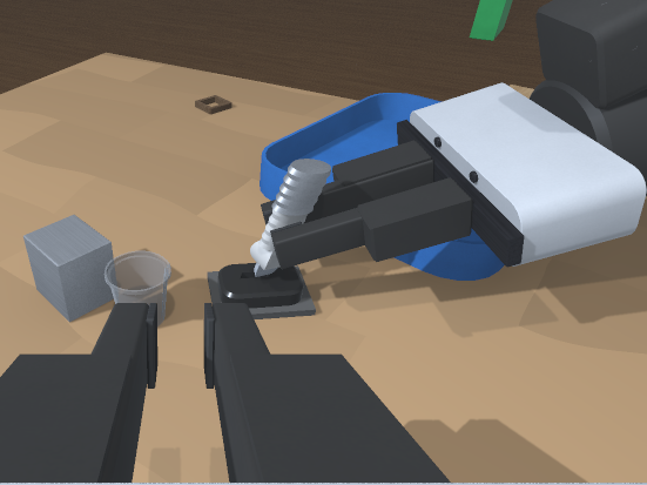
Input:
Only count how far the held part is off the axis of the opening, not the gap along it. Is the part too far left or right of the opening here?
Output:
right
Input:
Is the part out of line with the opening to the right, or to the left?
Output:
right
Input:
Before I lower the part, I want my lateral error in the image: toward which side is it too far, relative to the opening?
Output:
The right.
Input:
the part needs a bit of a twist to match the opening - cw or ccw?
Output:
cw
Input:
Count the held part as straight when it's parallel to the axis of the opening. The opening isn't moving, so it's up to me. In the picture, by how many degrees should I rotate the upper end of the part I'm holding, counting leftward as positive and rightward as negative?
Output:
15.8°
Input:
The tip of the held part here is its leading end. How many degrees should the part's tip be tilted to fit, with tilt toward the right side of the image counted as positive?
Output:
15.8°
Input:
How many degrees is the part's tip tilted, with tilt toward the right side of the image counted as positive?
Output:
-15.8°
